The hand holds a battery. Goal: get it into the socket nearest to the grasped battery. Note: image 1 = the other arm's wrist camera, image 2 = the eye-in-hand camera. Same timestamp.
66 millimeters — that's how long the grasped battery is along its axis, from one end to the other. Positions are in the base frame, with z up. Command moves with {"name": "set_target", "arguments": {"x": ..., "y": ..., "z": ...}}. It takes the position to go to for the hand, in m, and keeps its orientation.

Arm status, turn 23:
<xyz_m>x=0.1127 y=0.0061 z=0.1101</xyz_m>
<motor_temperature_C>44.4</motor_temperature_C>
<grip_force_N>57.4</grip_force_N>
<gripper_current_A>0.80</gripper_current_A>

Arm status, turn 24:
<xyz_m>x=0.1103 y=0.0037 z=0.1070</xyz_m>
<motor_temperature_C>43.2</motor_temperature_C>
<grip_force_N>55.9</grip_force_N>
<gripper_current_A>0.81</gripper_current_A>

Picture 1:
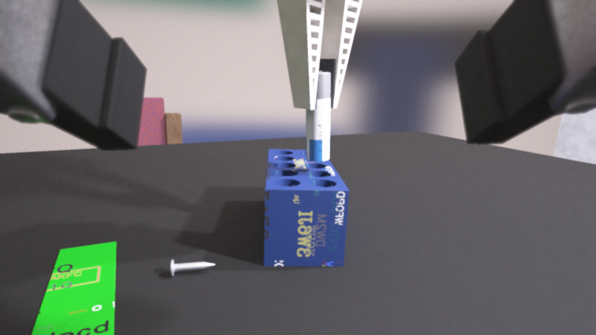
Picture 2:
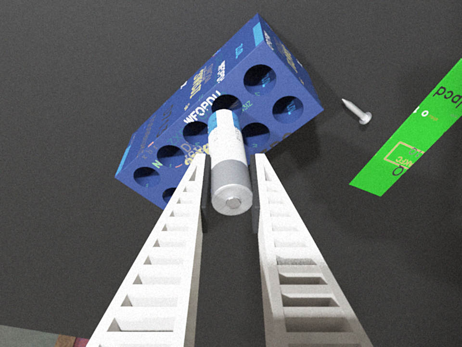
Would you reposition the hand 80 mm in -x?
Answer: {"name": "set_target", "arguments": {"x": 0.0303, "y": 0.0037, "z": 0.1070}}

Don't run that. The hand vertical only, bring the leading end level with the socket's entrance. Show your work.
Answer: Now at x=0.1103 y=0.0037 z=0.1070
Move by x=0.0000 y=0.0000 z=-0.0113
x: 0.1103 + 0.0000 = 0.1103
y: 0.0037 + 0.0000 = 0.0037
z: 0.1070 - 0.0113 = 0.0957
So: {"name": "set_target", "arguments": {"x": 0.1103, "y": 0.0037, "z": 0.0957}}
